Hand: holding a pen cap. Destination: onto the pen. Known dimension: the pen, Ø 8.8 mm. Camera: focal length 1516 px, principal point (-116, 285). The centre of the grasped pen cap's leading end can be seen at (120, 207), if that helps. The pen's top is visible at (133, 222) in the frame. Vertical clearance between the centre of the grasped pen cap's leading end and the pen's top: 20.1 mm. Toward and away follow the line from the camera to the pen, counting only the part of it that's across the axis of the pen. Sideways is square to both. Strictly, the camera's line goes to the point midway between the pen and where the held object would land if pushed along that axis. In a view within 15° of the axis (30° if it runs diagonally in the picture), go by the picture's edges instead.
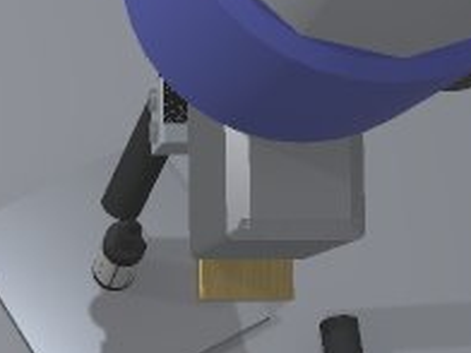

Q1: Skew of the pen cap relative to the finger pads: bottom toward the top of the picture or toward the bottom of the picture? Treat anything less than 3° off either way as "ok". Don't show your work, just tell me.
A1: down
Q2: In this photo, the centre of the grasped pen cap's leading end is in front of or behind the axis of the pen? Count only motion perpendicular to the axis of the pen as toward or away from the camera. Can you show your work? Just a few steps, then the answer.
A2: Bottom at (120, 207), pen at (133, 222)
Gap along the axis ≈ 20.1 mm
Pushed straight on, it lands at (110, 233)
Its miss has a component of 18.4 px toward the viewer
Scale that way ≈ 2.65 px/mm
Offset = 18.4 / 2.65 = 6.9 mm
=> in front
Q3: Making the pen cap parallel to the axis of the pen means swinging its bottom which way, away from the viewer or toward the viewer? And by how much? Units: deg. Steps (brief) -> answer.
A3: Bottom at (120, 207)
20 mm back along its center line: (141, 162)
If it were straight, that would be at (131, 179)
The difference has a component of 21.7 px away from the viewer
At about 2.81 px/mm, that's 21.7 / 2.81 = 7.7 mm
Its upper end leans asin(7.7 / 20) = 23° that way, so its bottom points toward the viewer
=> 23° away
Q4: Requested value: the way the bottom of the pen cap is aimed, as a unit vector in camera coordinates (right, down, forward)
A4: [-0.22, 0.66, 0.72]
